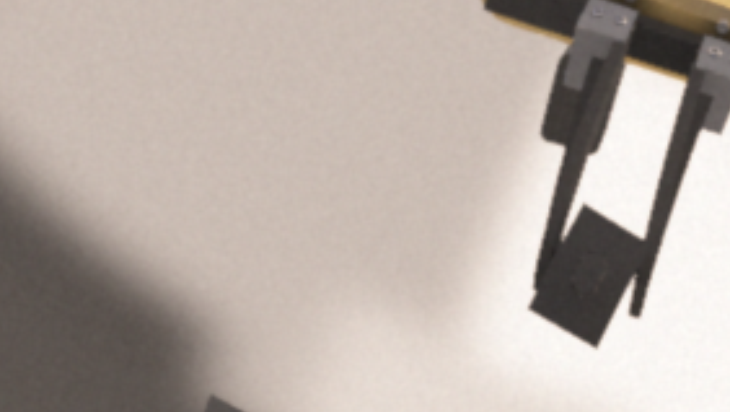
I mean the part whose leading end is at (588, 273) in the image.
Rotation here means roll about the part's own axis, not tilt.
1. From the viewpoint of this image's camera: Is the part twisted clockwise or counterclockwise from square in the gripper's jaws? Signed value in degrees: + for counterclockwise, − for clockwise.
-15
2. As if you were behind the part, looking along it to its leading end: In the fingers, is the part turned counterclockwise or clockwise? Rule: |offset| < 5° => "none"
counterclockwise
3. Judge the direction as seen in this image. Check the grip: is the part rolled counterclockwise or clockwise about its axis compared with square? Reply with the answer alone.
clockwise
